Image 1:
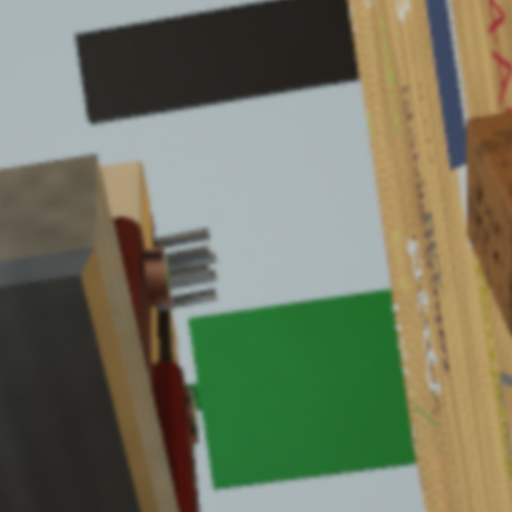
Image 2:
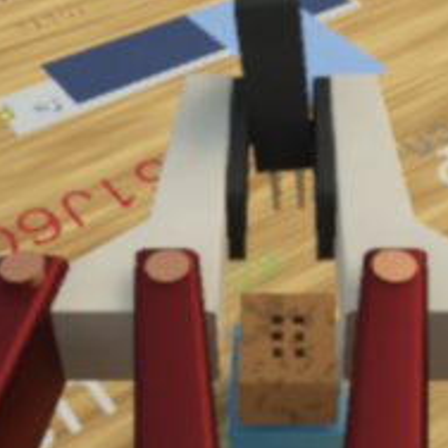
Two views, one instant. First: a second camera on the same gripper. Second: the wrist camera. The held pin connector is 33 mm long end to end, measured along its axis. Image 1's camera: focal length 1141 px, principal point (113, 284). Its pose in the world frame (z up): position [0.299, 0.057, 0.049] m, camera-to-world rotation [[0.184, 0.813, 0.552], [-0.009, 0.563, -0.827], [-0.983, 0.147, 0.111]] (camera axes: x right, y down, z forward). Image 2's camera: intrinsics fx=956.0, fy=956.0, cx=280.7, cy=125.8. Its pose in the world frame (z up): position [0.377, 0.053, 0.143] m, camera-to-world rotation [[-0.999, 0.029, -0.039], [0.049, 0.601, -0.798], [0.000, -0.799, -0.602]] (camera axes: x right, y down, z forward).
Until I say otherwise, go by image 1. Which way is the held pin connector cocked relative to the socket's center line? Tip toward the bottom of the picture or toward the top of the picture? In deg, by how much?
Up, 2 degrees

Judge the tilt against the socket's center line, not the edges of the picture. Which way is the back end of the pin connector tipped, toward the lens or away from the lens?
Away from the lens

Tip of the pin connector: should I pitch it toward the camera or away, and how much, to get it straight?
Away, 6°

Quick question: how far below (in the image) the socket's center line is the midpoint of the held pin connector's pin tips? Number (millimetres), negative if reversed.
0
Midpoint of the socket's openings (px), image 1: (487, 226)
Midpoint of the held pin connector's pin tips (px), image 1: (212, 263)
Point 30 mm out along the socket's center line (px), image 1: (217, 266)
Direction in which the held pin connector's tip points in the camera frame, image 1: [0.96, -0.18, -0.22]
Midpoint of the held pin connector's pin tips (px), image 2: (289, 192)
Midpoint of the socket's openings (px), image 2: (288, 335)
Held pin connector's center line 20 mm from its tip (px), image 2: (276, 73)
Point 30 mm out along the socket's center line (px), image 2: (289, 197)
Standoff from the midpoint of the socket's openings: 30 mm
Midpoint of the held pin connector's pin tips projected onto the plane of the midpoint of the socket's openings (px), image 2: (288, 332)
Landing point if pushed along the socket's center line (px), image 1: (485, 222)
